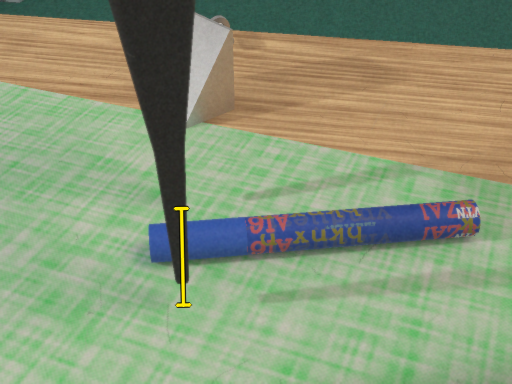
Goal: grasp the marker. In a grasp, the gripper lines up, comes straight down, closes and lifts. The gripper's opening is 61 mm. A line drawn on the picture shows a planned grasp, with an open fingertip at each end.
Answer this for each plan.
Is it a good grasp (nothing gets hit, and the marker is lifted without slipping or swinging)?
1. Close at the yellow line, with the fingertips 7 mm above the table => Yes
